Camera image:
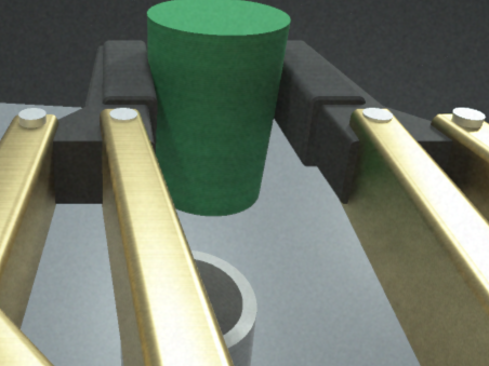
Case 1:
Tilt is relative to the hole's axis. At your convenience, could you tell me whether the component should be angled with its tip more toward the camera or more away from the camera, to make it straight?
Away
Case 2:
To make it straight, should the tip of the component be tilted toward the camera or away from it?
The tip should be tilted 3° away from the camera.
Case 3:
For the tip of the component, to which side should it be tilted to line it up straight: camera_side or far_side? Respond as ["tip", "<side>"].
["tip", "far_side"]
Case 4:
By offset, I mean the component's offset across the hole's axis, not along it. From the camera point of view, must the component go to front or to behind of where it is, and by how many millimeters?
To front, 2.5 mm
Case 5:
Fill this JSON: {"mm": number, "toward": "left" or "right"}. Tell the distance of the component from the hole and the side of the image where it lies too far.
{"mm": 3.1, "toward": "right"}
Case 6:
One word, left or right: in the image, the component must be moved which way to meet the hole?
left
